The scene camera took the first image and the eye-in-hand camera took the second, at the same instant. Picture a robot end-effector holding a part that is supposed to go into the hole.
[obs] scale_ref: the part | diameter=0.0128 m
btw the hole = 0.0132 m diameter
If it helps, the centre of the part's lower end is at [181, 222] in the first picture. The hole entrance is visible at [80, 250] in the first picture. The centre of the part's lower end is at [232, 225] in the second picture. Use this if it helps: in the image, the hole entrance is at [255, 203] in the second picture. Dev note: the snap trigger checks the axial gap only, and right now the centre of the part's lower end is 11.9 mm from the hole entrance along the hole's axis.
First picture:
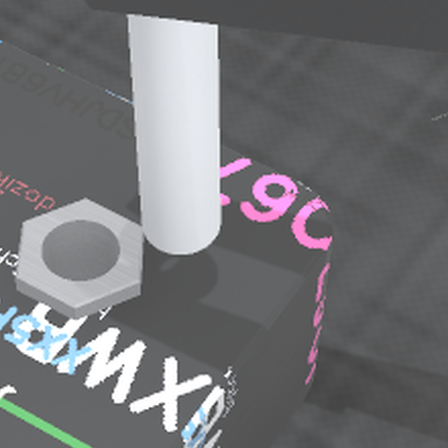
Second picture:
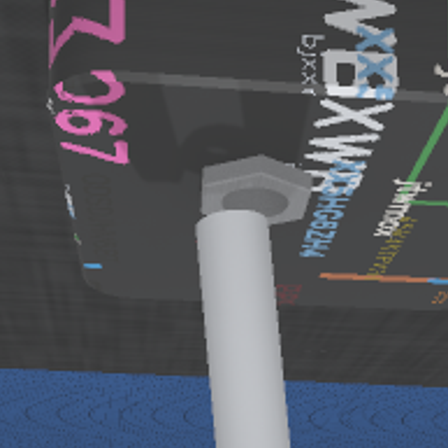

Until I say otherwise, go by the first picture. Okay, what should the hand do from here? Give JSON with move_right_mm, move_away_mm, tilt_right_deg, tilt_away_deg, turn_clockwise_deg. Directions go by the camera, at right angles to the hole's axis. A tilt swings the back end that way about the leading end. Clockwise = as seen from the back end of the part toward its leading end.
{"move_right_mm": -16.5, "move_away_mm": 3.8, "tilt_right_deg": 3, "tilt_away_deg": 5, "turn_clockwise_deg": 0}
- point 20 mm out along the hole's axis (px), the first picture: [79, 170]
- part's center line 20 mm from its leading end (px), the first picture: [178, 145]
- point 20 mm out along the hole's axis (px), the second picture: [254, 303]
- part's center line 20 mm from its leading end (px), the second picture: [242, 336]
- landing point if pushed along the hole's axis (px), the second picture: [232, 161]
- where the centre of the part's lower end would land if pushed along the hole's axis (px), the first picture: [179, 268]
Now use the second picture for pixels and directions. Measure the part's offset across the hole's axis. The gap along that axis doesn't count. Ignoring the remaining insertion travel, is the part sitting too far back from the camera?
No.
